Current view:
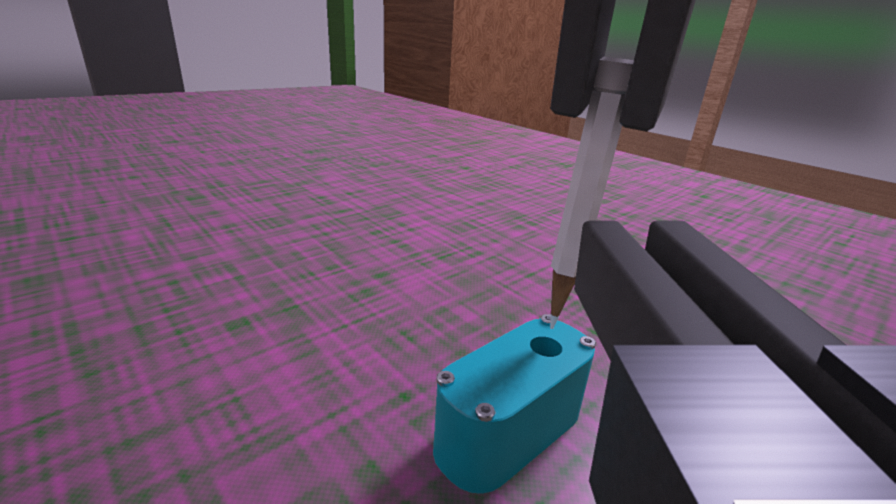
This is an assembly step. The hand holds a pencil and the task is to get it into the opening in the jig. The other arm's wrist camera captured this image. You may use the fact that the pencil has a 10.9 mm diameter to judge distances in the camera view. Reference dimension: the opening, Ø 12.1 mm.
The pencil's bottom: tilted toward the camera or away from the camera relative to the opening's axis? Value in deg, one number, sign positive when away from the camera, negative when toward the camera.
-3

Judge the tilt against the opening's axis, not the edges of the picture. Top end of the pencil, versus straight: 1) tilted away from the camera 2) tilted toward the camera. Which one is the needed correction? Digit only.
2

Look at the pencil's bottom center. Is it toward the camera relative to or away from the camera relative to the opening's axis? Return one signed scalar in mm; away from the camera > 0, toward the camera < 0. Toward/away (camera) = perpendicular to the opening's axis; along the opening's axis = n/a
3

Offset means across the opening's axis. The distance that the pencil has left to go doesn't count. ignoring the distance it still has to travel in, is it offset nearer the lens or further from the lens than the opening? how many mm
further from the lens, 3 mm

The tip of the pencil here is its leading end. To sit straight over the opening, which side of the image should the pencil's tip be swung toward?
Right

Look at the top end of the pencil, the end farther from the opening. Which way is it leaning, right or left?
Right

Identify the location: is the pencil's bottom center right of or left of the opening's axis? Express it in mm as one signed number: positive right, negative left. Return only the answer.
1
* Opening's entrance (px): (546, 346)
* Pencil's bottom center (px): (551, 328)
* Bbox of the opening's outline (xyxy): [529, 336, 562, 357]
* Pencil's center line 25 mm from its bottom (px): (566, 268)
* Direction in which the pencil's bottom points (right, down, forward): [-0.12, 0.91, 0.41]
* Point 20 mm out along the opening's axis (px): (554, 300)
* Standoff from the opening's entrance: 6 mm
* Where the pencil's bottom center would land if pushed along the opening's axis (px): (549, 341)
